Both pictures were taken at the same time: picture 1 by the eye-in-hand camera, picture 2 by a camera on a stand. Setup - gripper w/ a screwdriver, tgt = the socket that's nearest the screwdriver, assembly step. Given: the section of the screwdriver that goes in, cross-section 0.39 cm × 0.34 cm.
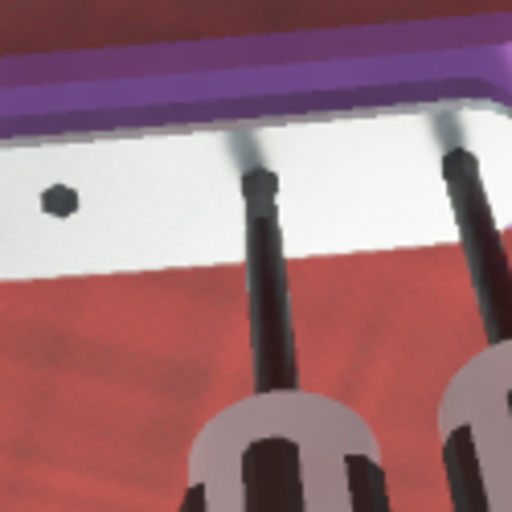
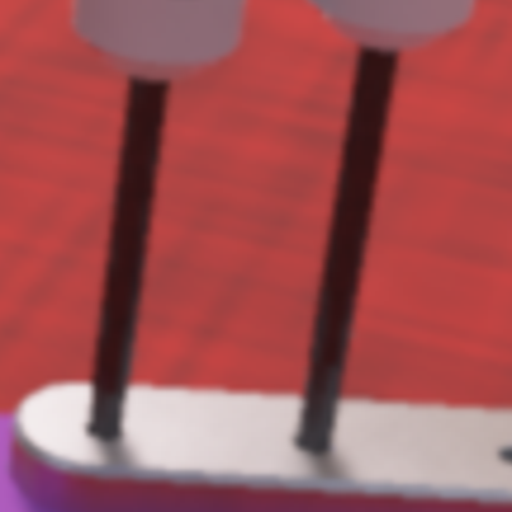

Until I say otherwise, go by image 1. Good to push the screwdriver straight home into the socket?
Yes. It's lined up and straight, so push it straight in.

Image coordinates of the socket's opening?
(259,185)

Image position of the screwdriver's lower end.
(258,185)

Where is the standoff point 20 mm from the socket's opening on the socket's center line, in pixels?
(268,288)

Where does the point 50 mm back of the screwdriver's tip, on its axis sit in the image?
(285,484)

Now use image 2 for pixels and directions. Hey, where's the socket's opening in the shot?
(312,443)

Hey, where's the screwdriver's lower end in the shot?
(313,442)

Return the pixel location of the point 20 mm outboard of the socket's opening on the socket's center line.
(341,266)

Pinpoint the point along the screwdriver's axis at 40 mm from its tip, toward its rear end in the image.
(374,77)

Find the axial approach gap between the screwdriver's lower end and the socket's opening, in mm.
0.2 mm

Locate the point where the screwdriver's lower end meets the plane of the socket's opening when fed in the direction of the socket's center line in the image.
(313,443)

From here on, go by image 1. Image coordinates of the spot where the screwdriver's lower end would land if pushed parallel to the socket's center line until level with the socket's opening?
(258,184)
